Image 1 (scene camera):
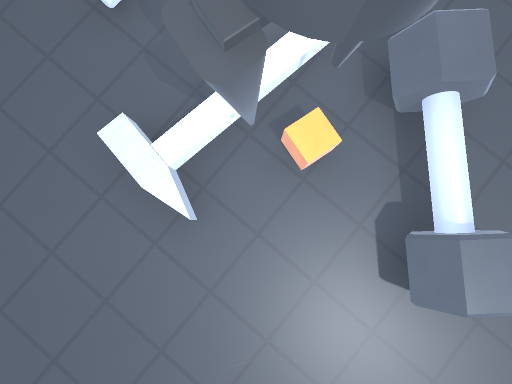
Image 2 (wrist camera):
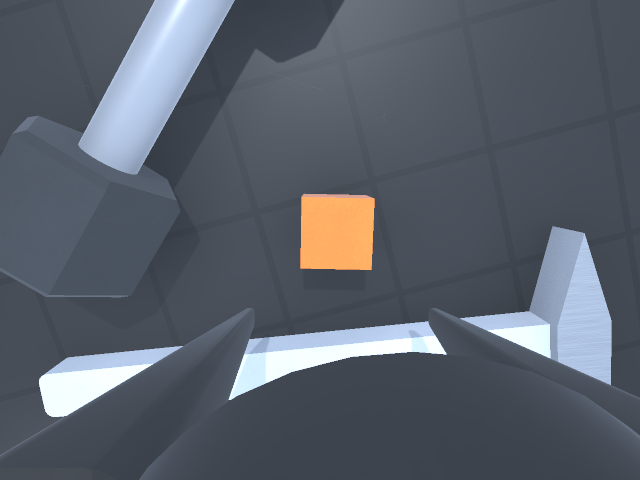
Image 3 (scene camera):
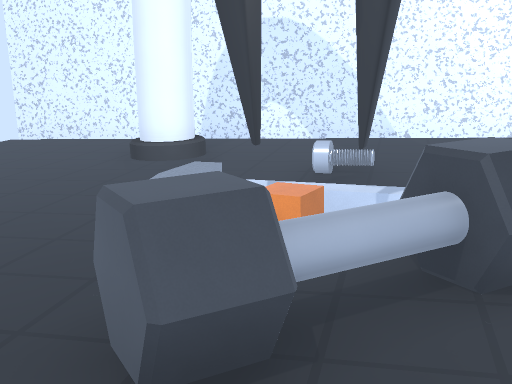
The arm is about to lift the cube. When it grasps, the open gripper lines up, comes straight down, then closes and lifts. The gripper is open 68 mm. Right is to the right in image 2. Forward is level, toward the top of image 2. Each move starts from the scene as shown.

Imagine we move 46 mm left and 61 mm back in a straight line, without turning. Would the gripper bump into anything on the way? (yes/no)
no

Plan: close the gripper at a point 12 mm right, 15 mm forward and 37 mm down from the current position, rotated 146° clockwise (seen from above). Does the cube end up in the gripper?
No.

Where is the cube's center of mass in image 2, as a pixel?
(335, 229)

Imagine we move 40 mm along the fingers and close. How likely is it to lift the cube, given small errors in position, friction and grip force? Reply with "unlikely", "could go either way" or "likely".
unlikely

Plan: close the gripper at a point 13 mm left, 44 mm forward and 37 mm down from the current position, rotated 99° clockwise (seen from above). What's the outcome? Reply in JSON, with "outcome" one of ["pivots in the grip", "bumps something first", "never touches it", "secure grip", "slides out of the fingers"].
{"outcome": "secure grip"}

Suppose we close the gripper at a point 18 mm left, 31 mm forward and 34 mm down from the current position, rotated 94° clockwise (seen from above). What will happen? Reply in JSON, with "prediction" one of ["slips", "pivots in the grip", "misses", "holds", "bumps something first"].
{"prediction": "holds"}

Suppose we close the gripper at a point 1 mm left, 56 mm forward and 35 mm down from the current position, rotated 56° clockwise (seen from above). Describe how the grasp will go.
A finger hits the cube on the way in.

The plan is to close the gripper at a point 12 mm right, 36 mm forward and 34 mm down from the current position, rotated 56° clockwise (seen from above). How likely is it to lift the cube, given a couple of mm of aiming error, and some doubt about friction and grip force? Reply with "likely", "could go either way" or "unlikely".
unlikely

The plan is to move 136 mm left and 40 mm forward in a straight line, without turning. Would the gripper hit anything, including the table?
Yes.

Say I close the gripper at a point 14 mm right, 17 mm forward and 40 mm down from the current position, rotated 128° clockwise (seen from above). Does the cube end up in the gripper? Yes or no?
No

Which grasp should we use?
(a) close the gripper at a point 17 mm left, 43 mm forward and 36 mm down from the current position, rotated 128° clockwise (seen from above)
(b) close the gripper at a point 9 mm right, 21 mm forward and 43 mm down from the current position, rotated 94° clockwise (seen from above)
(b)

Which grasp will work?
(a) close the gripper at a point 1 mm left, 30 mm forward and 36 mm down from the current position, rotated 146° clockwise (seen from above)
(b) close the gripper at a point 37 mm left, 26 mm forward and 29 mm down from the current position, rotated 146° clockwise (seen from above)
(a)

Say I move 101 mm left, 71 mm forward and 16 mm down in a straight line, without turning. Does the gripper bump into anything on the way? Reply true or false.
true
